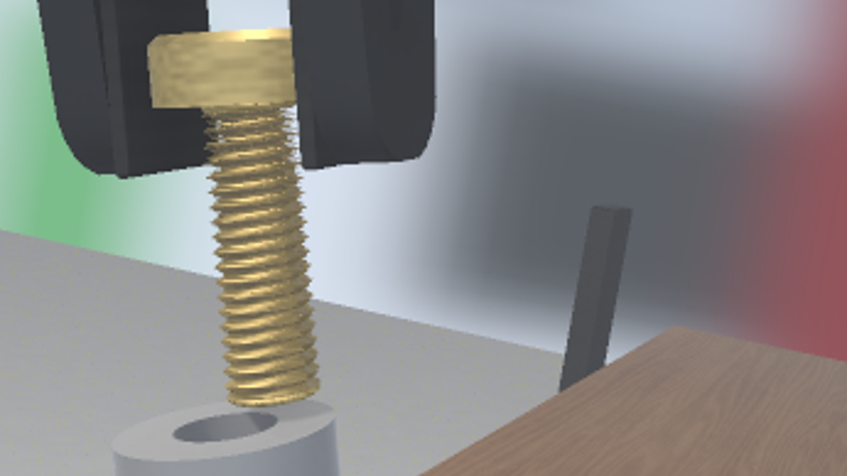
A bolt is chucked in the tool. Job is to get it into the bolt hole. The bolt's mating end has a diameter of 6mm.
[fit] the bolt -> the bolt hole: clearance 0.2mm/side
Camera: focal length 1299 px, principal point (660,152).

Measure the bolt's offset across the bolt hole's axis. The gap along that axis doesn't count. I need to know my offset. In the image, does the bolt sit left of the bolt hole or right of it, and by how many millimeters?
Right of it, 3.1 mm
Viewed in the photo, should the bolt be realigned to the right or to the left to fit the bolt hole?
Left
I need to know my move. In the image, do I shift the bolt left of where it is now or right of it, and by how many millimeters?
Left of it, 3.1 mm
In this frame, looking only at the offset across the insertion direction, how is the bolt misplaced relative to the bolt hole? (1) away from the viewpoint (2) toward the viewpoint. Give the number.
1
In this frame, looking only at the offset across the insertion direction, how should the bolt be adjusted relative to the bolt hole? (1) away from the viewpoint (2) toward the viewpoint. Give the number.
2
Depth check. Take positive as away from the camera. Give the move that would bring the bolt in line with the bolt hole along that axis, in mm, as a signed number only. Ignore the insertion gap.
-1.6
